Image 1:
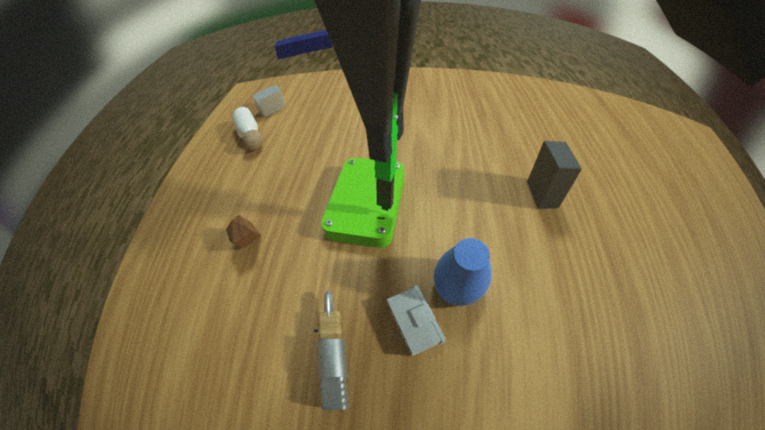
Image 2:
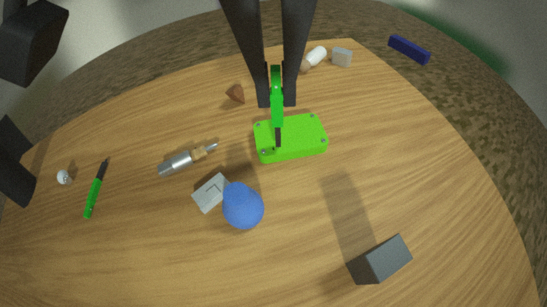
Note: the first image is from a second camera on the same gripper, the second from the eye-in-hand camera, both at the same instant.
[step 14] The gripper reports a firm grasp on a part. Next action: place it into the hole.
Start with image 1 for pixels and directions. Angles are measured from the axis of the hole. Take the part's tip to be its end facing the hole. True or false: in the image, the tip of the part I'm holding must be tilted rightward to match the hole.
True
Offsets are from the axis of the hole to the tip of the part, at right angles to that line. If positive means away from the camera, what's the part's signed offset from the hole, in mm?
+3.8 mm
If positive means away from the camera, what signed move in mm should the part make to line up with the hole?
-3.8 mm
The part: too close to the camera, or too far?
Too far
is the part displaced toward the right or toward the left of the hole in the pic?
toward the right
